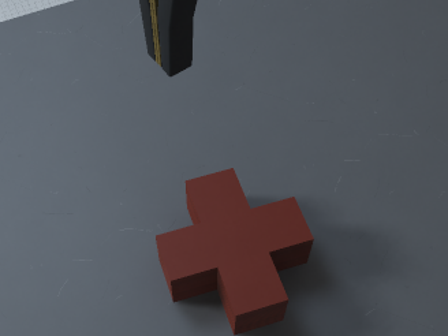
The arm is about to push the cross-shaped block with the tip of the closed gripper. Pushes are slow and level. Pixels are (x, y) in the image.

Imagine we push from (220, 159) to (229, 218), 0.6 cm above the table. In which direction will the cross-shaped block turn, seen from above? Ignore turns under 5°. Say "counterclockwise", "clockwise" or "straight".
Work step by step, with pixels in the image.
In the image, it goes mostly down.
The center of mass is at (233, 249). Projected to the push's height, it's at (233, 256).
The push's line passes through the center of mass.
Pushing down, through the center of mass, slides it with almost no turn.
Answer: straight
